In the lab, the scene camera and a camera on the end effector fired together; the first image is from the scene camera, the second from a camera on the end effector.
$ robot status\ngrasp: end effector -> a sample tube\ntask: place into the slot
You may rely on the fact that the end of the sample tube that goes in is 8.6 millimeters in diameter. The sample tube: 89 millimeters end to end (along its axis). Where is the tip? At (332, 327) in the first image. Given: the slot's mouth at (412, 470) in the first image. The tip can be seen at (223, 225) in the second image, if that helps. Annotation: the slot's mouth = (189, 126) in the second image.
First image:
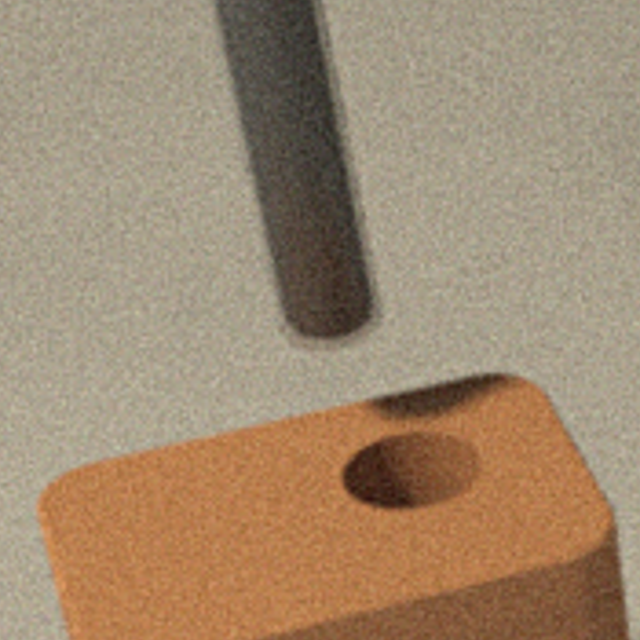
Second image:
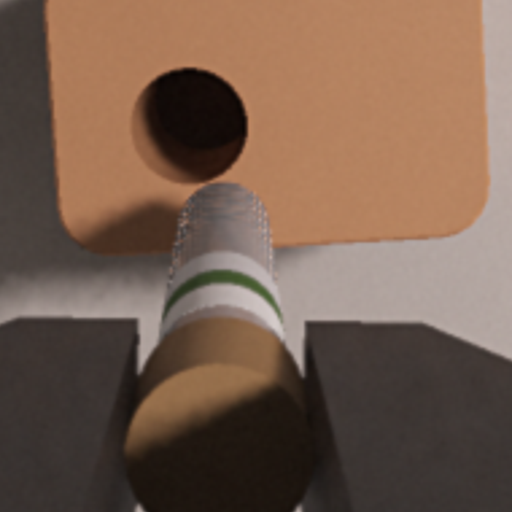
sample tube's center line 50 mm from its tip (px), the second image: (222, 324)
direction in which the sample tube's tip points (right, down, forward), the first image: [0.04, 0.80, 0.59]
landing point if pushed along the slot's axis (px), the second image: (226, 213)
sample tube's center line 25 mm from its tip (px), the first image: (274, 51)
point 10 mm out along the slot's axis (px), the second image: (184, 134)
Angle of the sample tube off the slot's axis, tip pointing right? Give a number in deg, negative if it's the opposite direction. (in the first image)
+2
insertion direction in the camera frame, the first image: [0.00, 0.80, 0.60]
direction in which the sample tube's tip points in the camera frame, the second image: [-0.06, -0.15, 0.99]
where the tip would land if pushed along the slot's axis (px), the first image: (349, 425)
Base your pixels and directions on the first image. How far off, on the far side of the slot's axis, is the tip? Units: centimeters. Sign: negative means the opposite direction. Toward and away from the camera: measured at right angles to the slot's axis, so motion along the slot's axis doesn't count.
+0.8
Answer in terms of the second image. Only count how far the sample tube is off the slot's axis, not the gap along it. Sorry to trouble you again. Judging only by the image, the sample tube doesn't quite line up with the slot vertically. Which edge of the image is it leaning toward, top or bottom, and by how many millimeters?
Bottom, 9 mm
